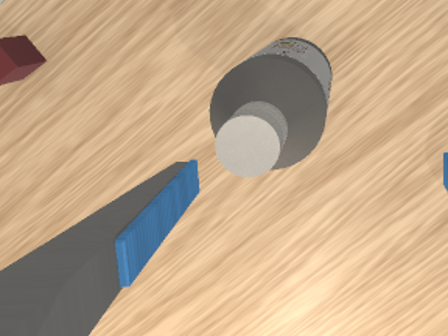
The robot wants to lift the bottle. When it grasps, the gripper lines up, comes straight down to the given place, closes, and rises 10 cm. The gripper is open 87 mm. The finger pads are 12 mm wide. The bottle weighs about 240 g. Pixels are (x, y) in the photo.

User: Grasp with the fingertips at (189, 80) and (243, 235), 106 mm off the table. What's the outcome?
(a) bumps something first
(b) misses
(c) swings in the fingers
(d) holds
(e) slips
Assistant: b
